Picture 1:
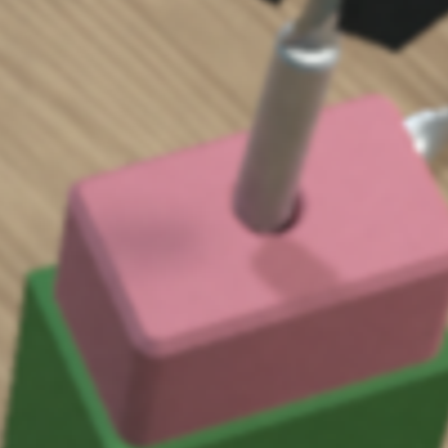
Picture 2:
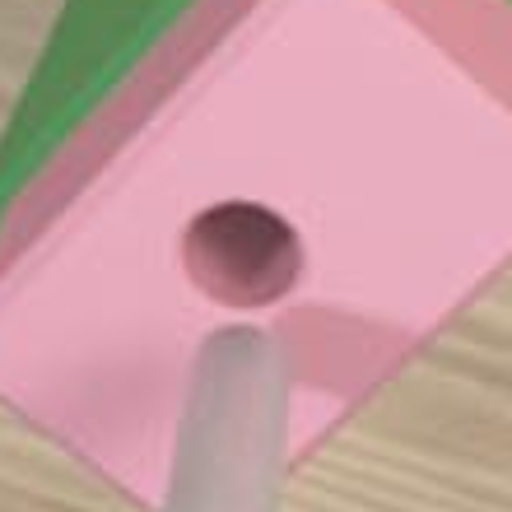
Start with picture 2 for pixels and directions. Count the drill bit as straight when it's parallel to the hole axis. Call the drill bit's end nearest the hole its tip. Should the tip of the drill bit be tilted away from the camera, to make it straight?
No
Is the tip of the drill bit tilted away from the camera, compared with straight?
Yes
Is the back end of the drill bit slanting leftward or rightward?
It slants rightward.
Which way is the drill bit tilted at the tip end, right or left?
Left
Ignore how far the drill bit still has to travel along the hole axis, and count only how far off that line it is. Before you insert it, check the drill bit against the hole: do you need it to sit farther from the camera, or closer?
Closer
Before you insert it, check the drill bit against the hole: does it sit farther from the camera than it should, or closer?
Farther
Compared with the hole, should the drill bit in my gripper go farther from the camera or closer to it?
It should go closer to the camera.
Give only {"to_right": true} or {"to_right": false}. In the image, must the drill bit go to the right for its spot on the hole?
{"to_right": false}
